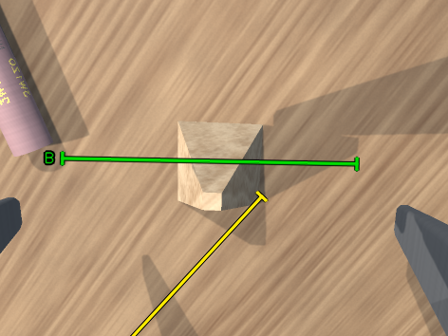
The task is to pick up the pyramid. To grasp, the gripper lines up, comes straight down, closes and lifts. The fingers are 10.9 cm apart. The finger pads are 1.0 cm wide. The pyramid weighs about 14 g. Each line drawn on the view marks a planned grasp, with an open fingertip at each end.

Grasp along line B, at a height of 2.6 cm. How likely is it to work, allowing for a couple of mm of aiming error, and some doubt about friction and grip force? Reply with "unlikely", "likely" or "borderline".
likely
